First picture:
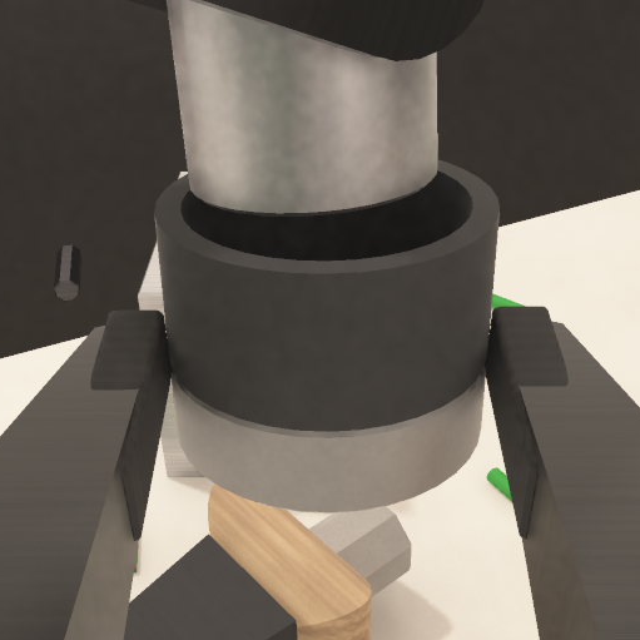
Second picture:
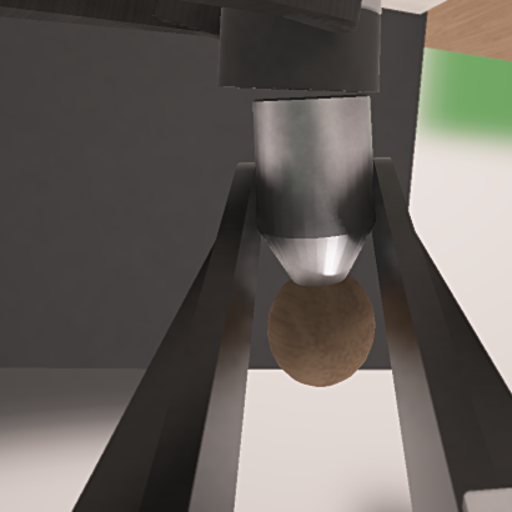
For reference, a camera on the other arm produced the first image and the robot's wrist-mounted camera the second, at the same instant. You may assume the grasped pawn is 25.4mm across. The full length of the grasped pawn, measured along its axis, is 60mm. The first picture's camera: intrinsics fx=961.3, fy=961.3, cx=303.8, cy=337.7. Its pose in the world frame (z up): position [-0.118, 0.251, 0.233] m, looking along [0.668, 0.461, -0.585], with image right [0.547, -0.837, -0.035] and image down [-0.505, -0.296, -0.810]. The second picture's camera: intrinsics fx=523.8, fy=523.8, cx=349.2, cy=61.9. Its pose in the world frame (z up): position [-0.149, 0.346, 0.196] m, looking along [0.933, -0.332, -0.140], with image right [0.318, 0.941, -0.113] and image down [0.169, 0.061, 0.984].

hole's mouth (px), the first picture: (326, 199)
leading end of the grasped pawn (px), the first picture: (313, 177)
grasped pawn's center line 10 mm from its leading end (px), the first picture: (306, 79)
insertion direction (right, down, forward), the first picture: [0.02, 0.87, 0.49]
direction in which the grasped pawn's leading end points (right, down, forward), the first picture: [0.07, 0.90, 0.43]
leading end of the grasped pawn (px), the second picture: (311, 96)
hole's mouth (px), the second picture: (299, 89)
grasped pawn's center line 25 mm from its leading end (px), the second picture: (316, 213)
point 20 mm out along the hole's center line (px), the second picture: (295, 182)
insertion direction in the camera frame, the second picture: [0.03, -1.00, 0.06]
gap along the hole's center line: 1 mm
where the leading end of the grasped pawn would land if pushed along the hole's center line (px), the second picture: (312, 90)
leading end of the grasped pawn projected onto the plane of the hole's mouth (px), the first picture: (313, 191)
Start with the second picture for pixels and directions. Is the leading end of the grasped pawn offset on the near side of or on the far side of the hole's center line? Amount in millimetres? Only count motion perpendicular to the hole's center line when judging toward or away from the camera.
0 mm
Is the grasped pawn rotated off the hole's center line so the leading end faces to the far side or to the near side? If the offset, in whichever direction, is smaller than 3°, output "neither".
neither
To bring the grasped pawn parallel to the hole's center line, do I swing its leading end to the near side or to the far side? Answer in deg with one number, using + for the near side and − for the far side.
0
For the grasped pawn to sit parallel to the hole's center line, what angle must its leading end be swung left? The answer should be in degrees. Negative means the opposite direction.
-5
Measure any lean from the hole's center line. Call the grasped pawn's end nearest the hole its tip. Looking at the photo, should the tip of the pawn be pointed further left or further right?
It should be pointed further right.
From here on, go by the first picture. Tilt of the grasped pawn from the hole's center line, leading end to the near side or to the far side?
near side
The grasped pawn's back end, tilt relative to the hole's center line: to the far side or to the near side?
far side
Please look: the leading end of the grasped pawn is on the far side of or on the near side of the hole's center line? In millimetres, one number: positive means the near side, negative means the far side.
-3
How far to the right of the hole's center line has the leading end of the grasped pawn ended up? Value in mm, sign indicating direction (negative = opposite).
-1
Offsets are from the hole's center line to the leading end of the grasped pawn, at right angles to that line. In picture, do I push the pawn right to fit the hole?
Yes
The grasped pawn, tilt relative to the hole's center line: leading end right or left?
right
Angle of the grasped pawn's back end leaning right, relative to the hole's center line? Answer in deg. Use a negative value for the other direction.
-3
